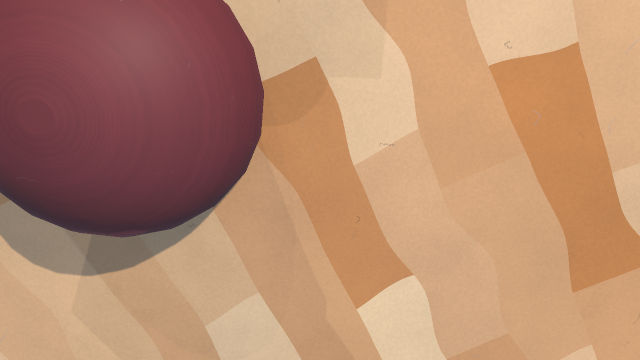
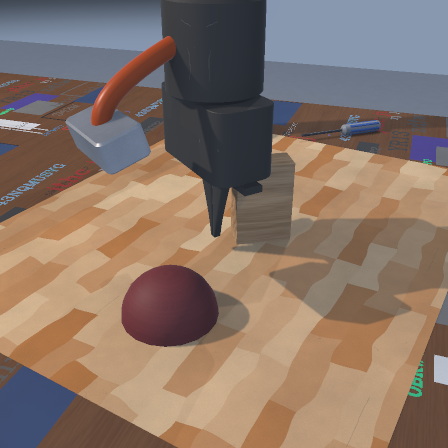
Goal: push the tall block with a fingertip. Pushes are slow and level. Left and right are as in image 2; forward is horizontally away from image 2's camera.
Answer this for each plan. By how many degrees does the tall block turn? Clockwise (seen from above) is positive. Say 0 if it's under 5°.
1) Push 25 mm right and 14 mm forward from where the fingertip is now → 0
